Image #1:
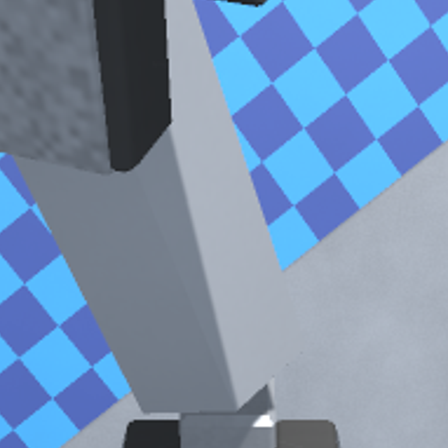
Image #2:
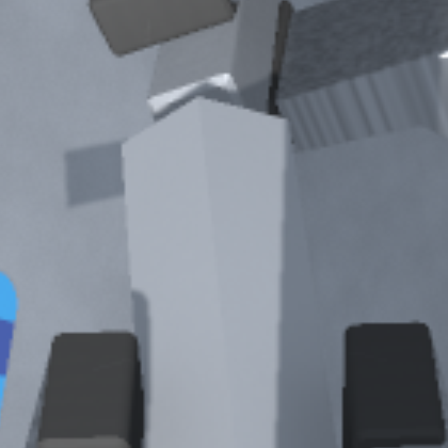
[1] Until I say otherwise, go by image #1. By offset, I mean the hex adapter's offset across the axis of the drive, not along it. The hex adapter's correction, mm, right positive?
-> 1 mm
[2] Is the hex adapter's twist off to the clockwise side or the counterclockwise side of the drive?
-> clockwise
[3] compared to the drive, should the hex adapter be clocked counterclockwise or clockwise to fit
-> counterclockwise
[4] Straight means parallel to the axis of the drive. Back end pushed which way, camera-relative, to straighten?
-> Away from the camera.
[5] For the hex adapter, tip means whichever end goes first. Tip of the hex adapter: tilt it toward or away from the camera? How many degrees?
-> Toward, 3°
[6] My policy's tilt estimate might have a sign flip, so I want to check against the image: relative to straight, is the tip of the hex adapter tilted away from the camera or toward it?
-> The tip is tilted away from the camera.
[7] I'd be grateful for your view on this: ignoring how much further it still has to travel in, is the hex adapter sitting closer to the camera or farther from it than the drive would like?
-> closer
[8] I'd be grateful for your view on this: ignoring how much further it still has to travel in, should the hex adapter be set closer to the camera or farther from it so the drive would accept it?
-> farther
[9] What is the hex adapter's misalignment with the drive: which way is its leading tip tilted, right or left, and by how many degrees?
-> Right, 17 degrees
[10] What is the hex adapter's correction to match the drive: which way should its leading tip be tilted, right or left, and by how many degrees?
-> Left, 17 degrees
